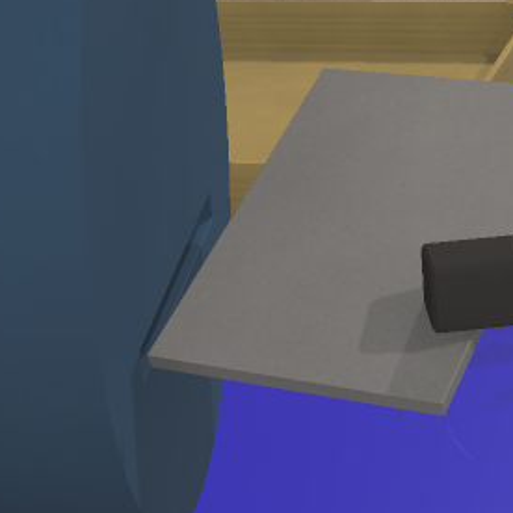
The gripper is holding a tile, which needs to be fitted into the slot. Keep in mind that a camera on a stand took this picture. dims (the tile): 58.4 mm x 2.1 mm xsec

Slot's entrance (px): [180, 276]
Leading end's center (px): [242, 206]
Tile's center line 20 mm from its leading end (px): [377, 222]
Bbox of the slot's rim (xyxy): [140, 191, 213, 381]
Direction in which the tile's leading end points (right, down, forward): [-0.89, -0.10, 0.45]
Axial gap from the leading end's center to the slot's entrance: 12 mm
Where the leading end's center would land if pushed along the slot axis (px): [156, 209]
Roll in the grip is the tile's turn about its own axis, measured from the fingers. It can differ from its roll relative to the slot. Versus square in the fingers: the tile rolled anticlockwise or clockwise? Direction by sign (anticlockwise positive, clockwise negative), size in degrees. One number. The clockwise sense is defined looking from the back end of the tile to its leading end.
+22.5
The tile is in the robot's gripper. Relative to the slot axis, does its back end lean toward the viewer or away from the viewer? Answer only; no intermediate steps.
Toward
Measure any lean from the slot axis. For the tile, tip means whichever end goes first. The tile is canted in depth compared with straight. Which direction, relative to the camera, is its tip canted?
Away from the camera
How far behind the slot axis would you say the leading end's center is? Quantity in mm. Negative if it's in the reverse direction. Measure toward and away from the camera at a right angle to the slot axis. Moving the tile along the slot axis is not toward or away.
-16
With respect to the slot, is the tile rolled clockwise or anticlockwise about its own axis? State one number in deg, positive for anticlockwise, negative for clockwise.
+22.2
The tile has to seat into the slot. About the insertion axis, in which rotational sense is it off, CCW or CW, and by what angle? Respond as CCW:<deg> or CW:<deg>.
CCW:22.2
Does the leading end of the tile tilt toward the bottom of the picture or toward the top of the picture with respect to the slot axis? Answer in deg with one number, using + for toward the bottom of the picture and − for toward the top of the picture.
-7.9
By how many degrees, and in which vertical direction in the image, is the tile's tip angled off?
7.9° up
